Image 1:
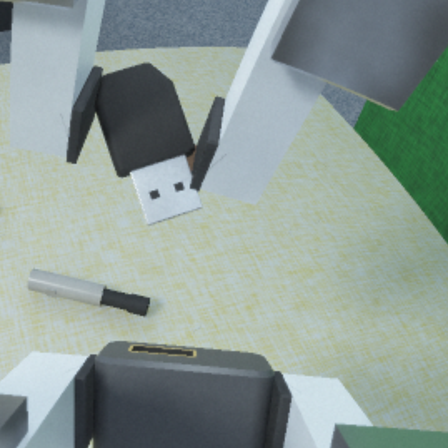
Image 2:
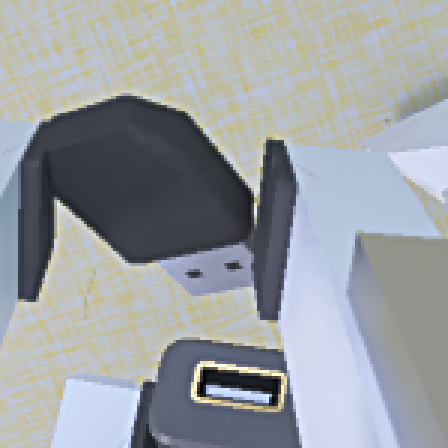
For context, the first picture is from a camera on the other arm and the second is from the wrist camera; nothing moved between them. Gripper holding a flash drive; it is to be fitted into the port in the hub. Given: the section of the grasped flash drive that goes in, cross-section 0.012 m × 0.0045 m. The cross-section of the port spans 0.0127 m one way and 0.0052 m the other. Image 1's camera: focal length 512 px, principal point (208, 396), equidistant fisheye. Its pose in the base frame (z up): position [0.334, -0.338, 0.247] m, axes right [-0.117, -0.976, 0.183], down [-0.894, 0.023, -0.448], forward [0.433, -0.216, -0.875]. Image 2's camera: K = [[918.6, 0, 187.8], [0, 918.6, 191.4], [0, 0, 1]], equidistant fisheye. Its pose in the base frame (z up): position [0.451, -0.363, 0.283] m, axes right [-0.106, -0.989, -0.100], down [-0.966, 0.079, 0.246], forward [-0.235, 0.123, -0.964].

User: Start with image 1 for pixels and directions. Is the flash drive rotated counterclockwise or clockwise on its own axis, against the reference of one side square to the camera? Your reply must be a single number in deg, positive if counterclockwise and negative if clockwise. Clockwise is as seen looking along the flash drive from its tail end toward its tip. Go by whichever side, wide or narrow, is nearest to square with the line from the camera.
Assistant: 6
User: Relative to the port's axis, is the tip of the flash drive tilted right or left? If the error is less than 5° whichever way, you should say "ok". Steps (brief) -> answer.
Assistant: Tip at (174, 217)
30 mm back along its center line: (131, 88)
If it were straight, that would be at (188, 81)
The difference has a component of 56.8 px left
At about 4.75 px/mm, that's 56.8 / 4.75 = 12.0 mm
Its tail end leans asin(12.0 / 30) = 24° that way, so its tip points right
Final answer: Right
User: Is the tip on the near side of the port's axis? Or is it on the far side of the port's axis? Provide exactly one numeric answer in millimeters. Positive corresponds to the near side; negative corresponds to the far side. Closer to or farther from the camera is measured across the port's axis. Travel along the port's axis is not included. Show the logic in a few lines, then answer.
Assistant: Image 1: tip at (174, 217), port at (162, 350)
Image 2: tip at (235, 274), port at (238, 387)
Let g be the gap along the axis, d the offset away from image 1's camera, and s the offset to the right in image 1
s ≈ 0.0 mm
In image 1 it looks 28.1 mm out along the axis: 0.97 g + 0.22 d = 28.1
In image 2 it looks 14.3 mm out along the axis: 0.32 g + 0.92 d - 0.23 s = 14.3
Solving: g = 27.6 mm, d = 5.9 mm
Final answer: -5.9
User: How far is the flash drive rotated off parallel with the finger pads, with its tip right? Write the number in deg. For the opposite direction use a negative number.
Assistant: 33
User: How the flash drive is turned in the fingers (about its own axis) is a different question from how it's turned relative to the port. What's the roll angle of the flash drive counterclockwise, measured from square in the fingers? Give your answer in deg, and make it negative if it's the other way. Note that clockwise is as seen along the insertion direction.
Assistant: -1
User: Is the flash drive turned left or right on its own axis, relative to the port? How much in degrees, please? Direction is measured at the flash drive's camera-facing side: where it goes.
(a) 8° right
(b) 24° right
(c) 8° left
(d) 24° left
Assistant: a
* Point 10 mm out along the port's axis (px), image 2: (235, 365)
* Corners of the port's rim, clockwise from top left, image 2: (201, 365), (282, 377), (277, 409), (195, 397)
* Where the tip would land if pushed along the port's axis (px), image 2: (243, 351)
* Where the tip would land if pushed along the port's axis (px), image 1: (163, 344)
